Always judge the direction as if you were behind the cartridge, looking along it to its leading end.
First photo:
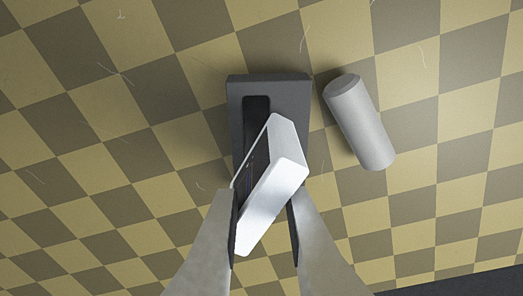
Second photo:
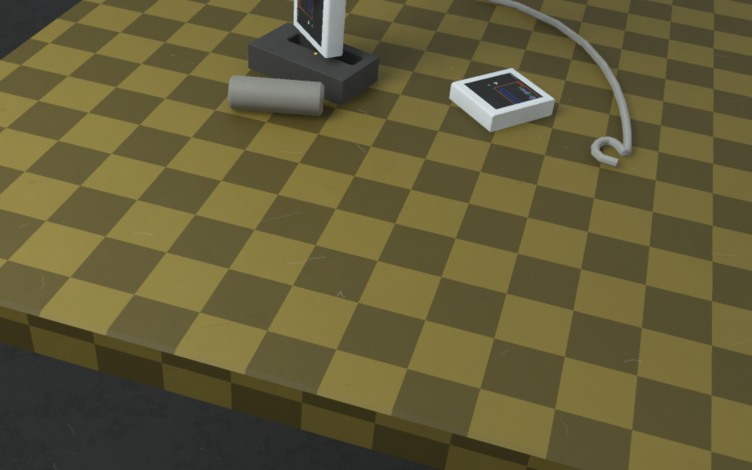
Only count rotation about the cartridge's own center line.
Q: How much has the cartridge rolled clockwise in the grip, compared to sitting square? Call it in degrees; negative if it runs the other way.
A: 30

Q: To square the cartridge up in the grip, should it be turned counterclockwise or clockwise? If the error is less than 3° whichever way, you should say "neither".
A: counterclockwise
